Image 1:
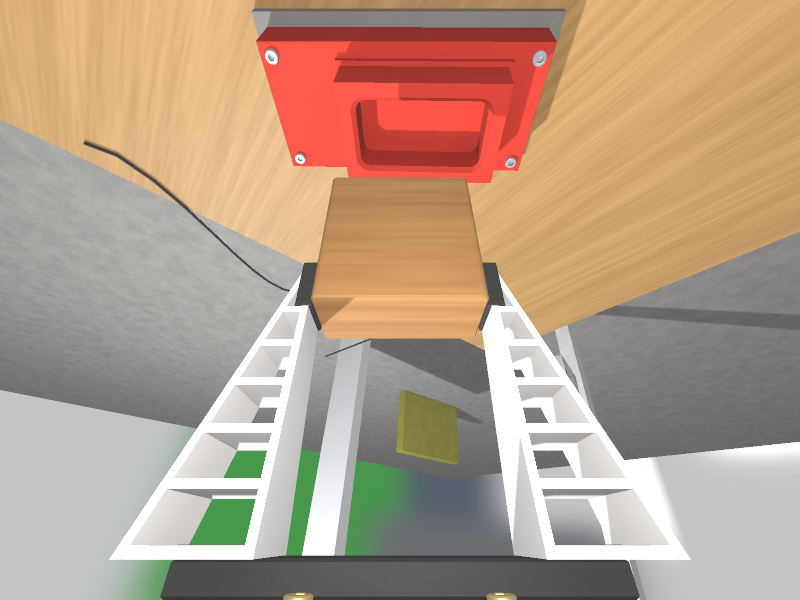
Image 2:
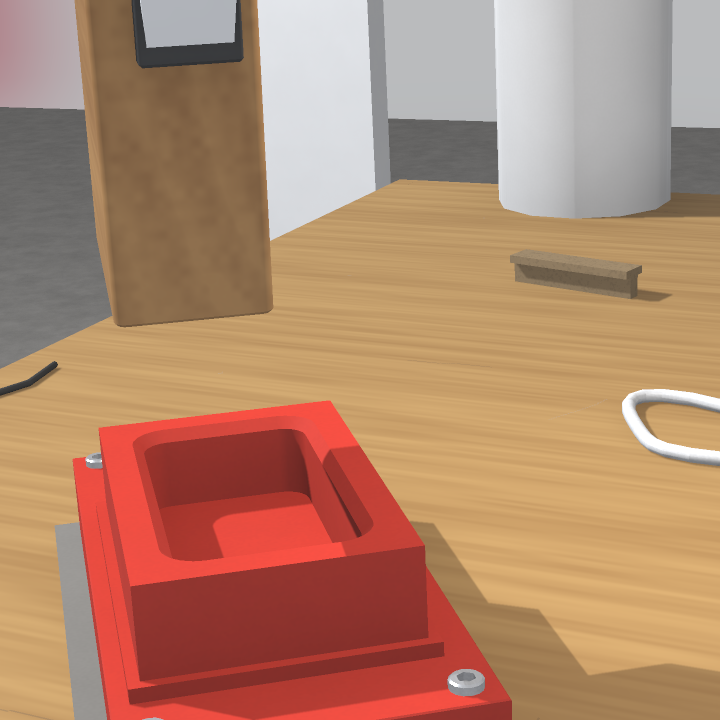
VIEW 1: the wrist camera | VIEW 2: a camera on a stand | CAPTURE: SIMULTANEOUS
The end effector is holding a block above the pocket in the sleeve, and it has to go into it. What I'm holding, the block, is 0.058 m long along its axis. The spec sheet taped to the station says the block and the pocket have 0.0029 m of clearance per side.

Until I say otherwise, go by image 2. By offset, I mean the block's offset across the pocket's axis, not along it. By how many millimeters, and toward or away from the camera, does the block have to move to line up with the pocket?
6.6 mm toward the camera.
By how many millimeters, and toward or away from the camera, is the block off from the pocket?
6.6 mm away from the camera.
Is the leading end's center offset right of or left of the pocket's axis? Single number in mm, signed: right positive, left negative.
-8.5
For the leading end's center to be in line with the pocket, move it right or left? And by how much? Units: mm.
Right, 8.5 mm
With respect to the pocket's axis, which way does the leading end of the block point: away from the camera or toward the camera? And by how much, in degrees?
Away, 3°
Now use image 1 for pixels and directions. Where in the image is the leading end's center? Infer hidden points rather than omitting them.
(399, 203)
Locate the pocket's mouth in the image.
(420, 138)
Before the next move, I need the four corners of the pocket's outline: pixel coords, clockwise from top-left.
(353, 102), (491, 103), (478, 169), (361, 167)
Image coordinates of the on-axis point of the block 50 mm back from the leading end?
(399, 300)
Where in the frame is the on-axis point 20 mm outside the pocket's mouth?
(419, 163)
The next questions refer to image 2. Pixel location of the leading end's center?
(178, 272)
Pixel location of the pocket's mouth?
(244, 480)
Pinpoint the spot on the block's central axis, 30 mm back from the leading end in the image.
(165, 100)
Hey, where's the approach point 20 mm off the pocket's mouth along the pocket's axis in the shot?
(236, 372)
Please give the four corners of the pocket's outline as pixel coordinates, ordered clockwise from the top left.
(140, 435), (300, 416), (367, 533), (174, 559)
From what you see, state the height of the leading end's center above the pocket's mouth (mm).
36.8 mm
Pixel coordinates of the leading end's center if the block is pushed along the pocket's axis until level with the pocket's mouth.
(195, 470)
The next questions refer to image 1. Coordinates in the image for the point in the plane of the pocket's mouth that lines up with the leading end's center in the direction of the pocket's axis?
(404, 153)
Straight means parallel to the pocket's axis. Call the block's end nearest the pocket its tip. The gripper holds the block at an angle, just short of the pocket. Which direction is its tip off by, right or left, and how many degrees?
Left, 3 degrees
